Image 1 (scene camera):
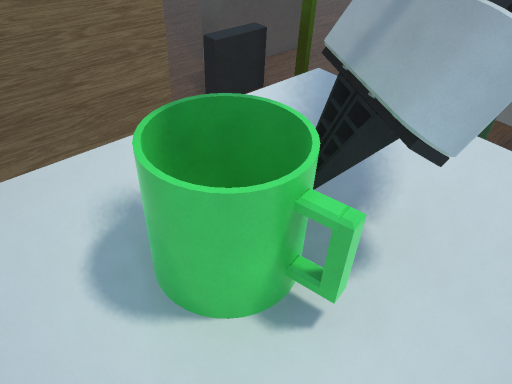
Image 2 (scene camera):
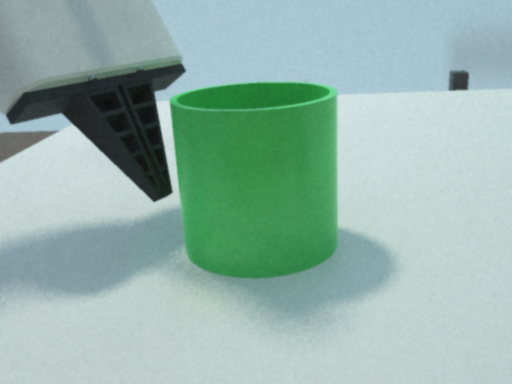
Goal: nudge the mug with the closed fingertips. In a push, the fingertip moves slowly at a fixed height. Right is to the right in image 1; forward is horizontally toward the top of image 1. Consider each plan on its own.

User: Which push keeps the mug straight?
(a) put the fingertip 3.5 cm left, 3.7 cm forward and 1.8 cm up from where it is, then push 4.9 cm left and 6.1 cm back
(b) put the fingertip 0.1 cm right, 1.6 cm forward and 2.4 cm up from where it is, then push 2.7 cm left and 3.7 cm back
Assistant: (b)
